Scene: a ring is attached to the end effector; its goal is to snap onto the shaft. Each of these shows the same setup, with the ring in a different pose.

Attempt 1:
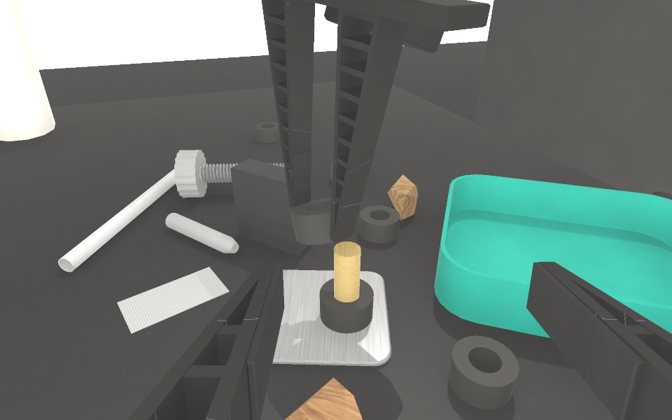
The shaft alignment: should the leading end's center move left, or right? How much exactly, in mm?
11.2 mm right
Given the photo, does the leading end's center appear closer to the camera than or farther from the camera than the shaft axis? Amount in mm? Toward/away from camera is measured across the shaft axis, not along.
6.4 mm farther
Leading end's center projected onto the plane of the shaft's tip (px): (324, 241)

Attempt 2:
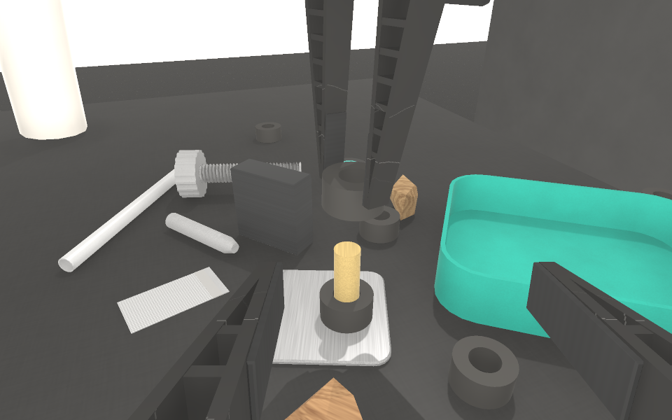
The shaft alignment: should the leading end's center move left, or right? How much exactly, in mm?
2.3 mm left
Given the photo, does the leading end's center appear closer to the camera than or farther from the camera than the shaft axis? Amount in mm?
4.7 mm closer
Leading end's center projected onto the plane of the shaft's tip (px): (352, 254)

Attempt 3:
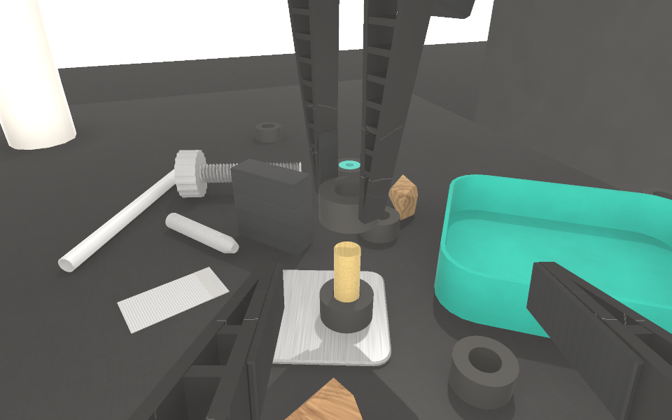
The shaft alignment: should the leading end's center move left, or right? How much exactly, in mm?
0.7 mm left
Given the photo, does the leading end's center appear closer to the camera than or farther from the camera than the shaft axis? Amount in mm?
1.6 mm closer
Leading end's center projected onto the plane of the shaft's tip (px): (348, 250)

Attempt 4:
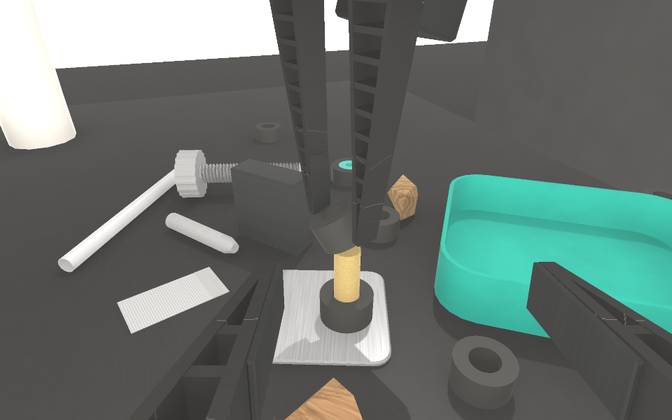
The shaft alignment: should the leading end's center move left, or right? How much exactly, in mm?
1.7 mm left
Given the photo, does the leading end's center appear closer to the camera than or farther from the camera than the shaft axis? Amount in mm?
2.2 mm closer
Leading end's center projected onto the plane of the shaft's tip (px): (350, 251)
